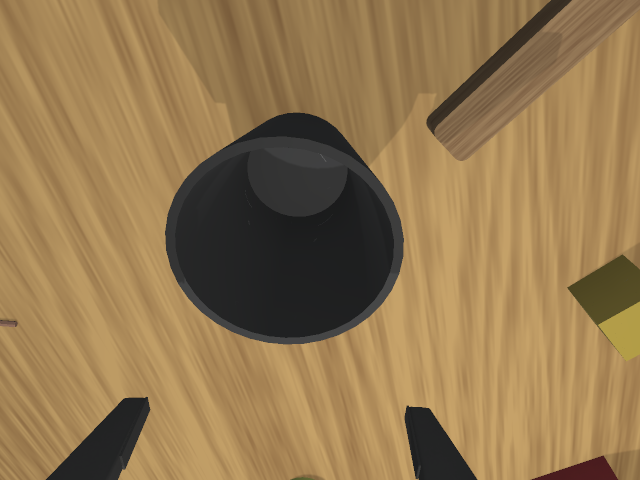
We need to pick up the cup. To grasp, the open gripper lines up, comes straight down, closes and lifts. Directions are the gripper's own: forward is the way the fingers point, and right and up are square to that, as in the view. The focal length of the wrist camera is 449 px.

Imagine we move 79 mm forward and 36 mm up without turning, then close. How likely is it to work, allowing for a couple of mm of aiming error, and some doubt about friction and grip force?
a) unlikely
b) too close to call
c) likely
a
